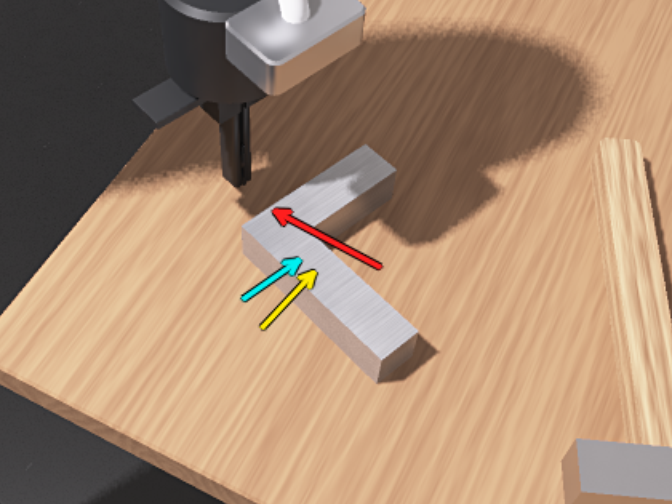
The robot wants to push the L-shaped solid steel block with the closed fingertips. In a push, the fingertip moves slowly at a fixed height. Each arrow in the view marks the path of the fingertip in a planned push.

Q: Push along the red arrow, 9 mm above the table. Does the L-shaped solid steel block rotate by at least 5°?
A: Yes
